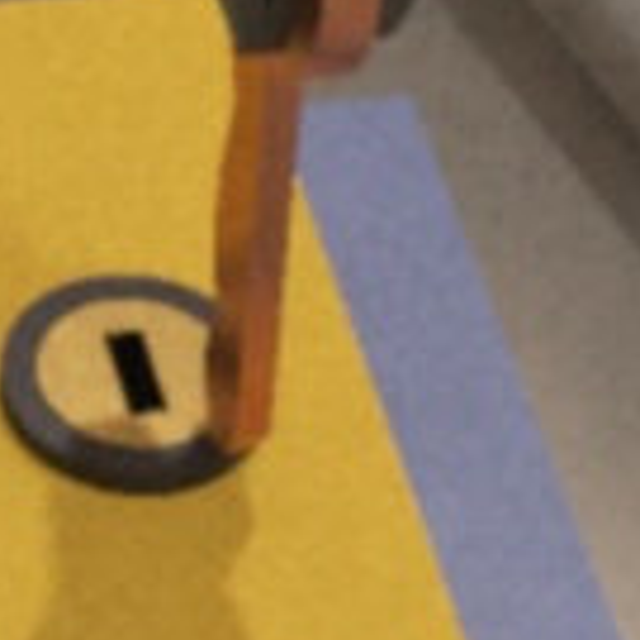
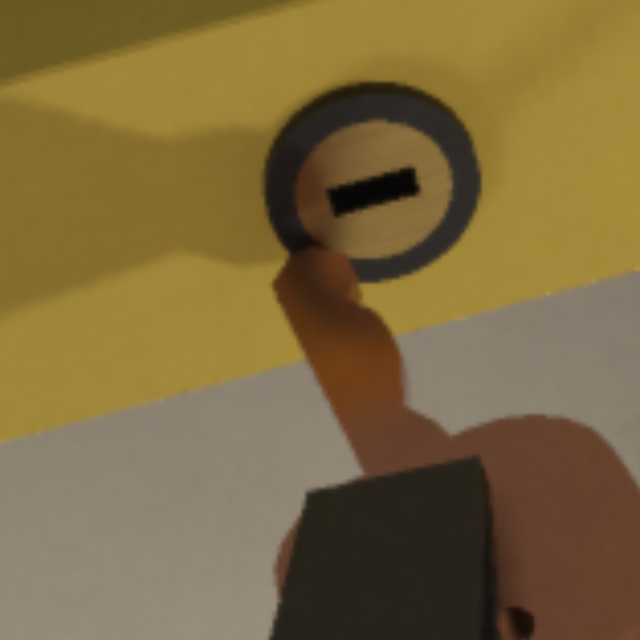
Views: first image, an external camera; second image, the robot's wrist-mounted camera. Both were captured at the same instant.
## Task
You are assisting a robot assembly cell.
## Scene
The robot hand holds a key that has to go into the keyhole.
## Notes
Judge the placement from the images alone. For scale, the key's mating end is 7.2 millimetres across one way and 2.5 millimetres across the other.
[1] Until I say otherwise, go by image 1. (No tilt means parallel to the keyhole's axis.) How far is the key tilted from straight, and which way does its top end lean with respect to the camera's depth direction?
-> 9 degrees, top end away from the camera
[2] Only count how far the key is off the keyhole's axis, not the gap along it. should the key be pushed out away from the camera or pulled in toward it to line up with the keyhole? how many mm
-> pushed out away from the camera, 5.0 mm
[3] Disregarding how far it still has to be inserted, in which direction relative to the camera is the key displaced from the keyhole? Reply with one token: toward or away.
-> toward
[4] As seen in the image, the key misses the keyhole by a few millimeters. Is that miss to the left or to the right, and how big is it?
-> To the right, 7.0 mm
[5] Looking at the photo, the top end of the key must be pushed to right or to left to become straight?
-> right
